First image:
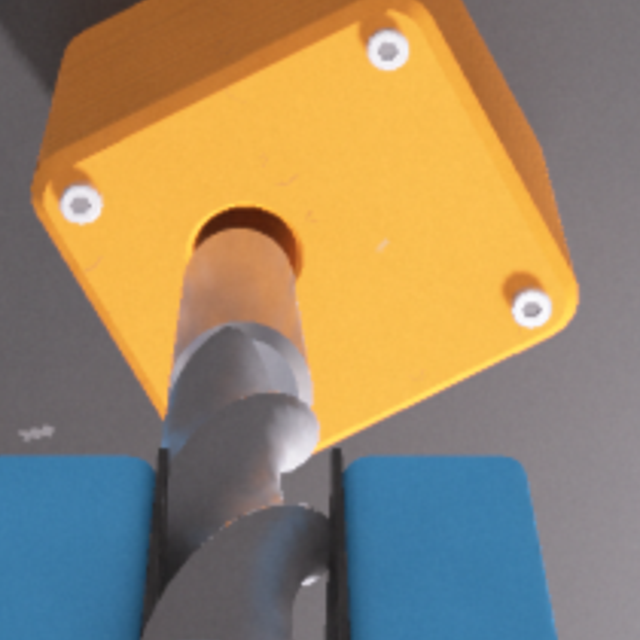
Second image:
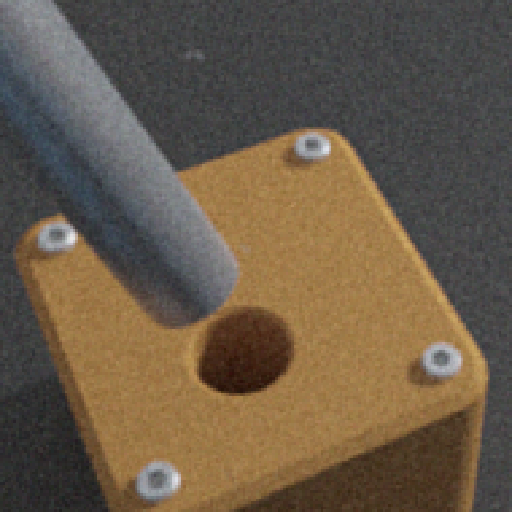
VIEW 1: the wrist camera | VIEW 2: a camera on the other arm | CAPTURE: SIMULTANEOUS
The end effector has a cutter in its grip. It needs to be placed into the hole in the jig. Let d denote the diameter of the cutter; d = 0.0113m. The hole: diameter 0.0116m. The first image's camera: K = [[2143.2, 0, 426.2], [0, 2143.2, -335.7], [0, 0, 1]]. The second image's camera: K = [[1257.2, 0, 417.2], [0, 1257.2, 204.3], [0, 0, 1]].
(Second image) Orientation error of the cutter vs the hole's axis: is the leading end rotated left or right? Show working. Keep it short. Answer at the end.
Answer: Leading end at (195, 290)
30 mm back along its center line: (50, 104)
If it were straight, that would be at (157, 99)
The difference has a component of 108.5 px left
At about 11.21 px/mm, that's 108.5 / 11.21 = 9.7 mm
Its back end leans asin(9.7 / 30) = 19° that way, so its leading end points right
Answer: Right

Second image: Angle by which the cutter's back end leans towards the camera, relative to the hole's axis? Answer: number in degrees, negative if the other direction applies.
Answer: -7

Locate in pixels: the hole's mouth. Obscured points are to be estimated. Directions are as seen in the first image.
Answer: (244, 257)

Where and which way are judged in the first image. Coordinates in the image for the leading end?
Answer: (238, 283)

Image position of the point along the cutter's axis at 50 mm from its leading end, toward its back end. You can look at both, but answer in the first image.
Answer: (240, 387)

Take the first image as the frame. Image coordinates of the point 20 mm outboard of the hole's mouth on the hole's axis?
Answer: (241, 356)

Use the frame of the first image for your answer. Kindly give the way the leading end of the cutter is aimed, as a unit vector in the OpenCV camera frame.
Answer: [-0.09, 0.12, 0.99]

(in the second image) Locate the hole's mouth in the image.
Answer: (240, 350)

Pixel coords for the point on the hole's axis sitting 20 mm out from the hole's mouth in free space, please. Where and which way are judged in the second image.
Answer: (223, 247)

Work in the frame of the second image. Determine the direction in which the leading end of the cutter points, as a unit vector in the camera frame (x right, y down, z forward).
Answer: [0.32, 0.62, 0.72]

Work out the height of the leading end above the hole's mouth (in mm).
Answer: 12.5 mm

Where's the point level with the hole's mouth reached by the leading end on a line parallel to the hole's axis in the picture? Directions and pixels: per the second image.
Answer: (207, 352)

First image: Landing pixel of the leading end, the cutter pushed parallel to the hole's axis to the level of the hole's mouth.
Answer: (240, 225)
